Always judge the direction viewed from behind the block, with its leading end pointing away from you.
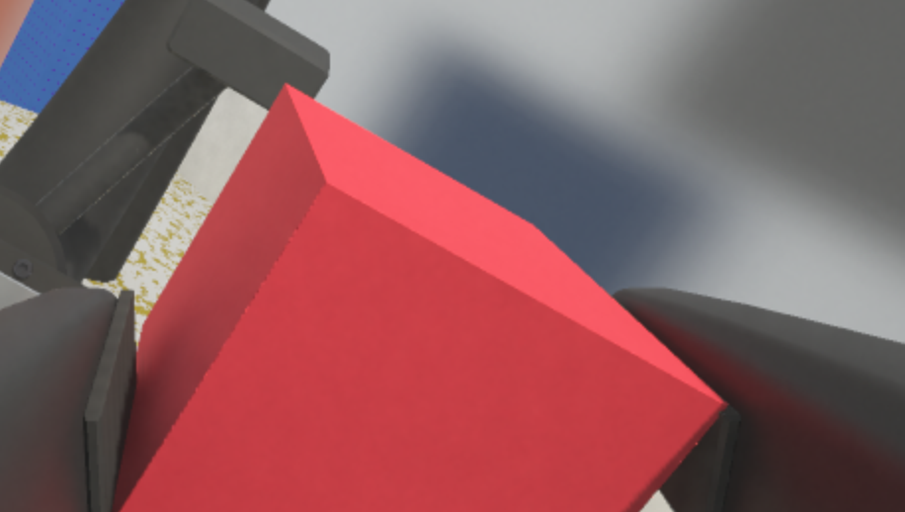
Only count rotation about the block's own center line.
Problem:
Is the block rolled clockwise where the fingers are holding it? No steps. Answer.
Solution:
yes
